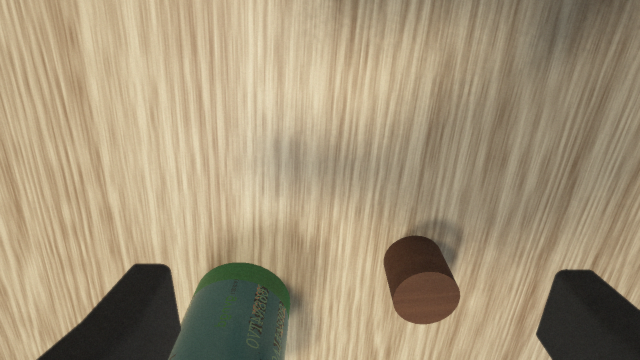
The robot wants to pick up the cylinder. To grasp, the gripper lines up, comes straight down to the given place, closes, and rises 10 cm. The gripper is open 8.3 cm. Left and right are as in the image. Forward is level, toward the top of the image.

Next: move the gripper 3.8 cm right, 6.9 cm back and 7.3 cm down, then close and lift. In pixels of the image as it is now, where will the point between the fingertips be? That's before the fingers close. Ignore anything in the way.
(420, 309)

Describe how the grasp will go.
The fingers miss it, and close on air.
